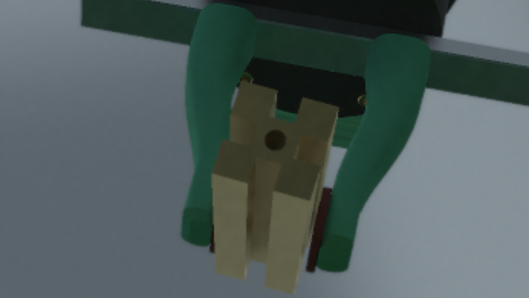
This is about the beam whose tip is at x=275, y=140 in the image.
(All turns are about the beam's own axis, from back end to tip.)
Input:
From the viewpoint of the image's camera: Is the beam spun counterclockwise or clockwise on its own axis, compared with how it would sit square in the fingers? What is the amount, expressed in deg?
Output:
4.9° clockwise
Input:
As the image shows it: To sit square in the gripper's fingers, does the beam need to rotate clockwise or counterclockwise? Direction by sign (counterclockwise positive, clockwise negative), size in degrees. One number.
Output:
4.9
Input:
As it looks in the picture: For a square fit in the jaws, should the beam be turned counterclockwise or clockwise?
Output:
Counterclockwise
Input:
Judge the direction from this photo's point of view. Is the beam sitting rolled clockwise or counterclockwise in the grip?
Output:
Clockwise
